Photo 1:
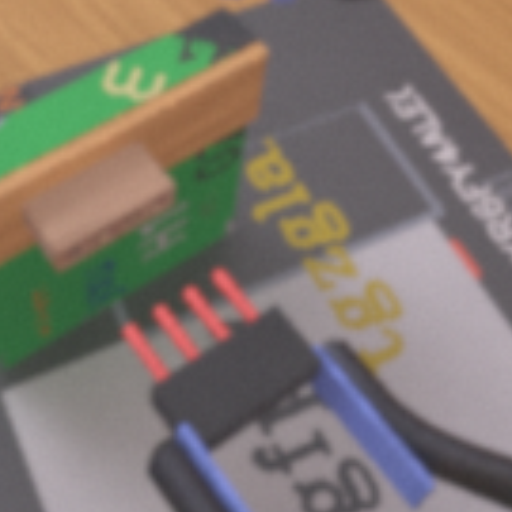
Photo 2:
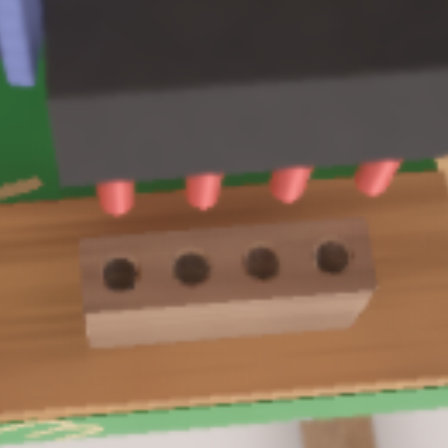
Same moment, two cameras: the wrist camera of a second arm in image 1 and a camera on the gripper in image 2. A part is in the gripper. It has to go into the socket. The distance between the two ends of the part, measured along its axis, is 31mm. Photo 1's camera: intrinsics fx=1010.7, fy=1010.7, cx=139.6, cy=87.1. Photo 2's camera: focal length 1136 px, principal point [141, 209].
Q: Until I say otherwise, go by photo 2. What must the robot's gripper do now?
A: It's lined up and straight, so slide it straight in.
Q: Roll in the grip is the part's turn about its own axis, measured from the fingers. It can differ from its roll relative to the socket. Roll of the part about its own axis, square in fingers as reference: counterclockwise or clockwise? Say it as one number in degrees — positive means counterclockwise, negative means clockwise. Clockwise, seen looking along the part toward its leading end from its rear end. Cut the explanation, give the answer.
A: 11
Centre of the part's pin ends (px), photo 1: [173, 300]
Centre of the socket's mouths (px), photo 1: [117, 228]
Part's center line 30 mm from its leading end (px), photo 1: [258, 410]
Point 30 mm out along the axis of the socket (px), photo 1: [193, 327]
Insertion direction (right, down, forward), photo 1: [-0.56, -0.65, 0.52]
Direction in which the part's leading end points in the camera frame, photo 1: [-0.56, -0.64, 0.52]
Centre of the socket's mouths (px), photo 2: [226, 264]
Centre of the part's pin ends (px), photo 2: [244, 189]
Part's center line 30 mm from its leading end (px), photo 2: [282, 26]
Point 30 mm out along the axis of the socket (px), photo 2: [252, 155]
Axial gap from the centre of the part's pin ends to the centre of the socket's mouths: 22.5 mm
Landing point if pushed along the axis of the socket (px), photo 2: [226, 265]
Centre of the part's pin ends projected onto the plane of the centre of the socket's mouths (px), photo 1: [117, 227]
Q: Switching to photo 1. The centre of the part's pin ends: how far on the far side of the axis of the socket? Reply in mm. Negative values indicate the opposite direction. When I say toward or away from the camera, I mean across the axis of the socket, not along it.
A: -0.1
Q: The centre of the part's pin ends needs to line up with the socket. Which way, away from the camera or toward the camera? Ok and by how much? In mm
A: Away, 0.1 mm
